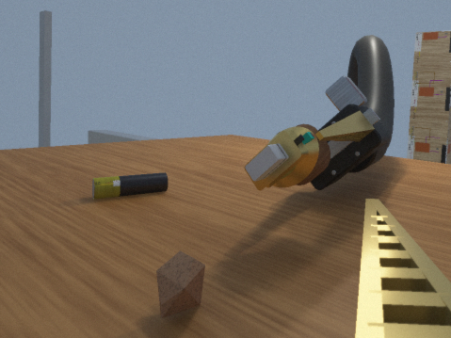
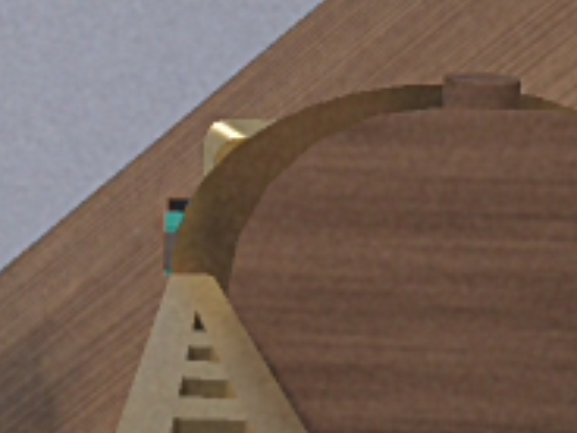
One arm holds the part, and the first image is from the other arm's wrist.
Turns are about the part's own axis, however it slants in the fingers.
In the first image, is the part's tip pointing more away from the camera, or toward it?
Toward
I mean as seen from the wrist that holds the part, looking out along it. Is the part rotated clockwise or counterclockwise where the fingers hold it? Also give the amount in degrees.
0 deg
